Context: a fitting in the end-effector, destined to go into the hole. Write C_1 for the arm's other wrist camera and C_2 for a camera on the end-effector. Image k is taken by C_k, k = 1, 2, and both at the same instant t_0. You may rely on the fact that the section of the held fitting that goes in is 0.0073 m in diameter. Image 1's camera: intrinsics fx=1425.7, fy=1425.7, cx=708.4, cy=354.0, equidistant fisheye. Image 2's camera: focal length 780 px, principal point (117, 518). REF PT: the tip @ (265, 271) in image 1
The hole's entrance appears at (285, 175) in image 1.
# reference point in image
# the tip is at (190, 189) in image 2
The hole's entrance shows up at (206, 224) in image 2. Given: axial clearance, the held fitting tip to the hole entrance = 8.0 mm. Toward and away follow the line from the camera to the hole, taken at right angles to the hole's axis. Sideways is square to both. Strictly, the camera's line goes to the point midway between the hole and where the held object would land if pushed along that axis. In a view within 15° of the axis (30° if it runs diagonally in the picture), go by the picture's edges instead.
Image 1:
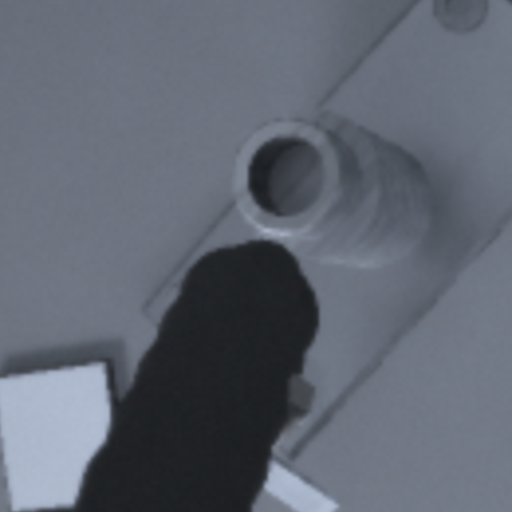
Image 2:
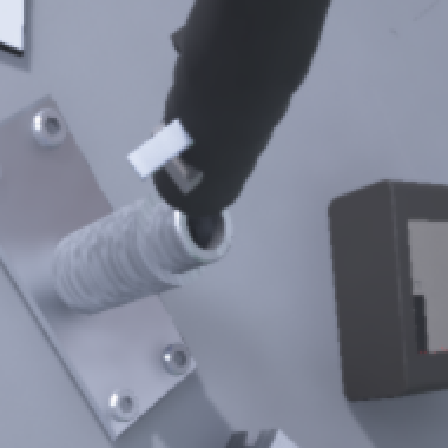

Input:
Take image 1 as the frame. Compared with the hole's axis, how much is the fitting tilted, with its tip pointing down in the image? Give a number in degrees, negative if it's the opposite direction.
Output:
-28.6
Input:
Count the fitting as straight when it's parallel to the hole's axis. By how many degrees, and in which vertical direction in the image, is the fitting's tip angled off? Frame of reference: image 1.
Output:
28.6° up
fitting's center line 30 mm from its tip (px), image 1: (185, 457)
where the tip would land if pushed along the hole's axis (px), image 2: (157, 205)
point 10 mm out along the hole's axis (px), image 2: (249, 206)
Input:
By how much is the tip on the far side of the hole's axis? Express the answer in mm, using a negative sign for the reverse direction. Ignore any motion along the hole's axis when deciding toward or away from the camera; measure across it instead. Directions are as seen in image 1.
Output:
-2.6
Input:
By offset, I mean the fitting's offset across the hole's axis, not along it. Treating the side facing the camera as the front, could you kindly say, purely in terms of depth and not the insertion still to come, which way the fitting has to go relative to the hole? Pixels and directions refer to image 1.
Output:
Toward the back
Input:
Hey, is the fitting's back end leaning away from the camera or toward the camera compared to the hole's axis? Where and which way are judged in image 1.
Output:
toward
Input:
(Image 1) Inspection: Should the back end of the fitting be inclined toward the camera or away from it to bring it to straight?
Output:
The back end should be inclined 10.4° away from the camera.
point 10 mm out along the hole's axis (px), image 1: (255, 165)
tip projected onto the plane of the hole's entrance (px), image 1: (289, 274)
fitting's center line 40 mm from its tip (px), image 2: (257, 21)
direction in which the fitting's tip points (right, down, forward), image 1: [-0.05, -0.52, 0.85]
